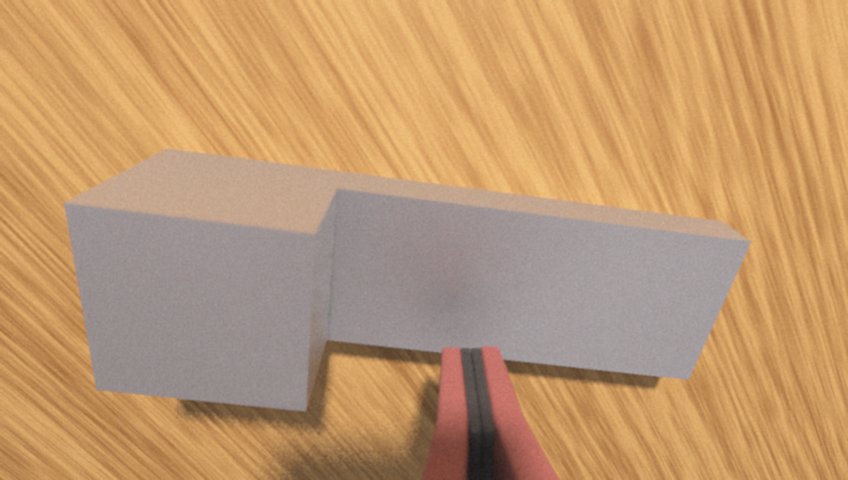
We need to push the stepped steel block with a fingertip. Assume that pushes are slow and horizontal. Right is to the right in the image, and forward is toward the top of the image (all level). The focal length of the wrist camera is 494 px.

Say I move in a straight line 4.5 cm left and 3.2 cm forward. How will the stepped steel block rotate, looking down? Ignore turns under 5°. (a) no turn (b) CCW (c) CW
a
